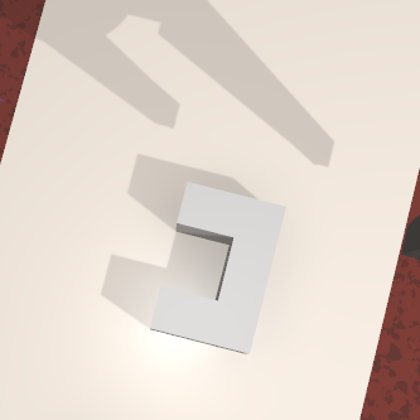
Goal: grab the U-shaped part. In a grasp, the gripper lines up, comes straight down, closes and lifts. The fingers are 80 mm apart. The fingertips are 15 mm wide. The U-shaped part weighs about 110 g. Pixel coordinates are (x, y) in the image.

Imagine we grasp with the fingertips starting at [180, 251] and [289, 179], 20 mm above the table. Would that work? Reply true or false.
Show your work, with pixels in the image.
Way in: clear.
The fingers overlap it by 11 mm from their tips.
Width at the pads: 44 mm
Once gripped, the pads press on it head-on.
Weight: about 110 g
Center of mass: [223, 271], 33 mm horizontally from the middle of where it's gripped
The pads can hold that.
Answer: true
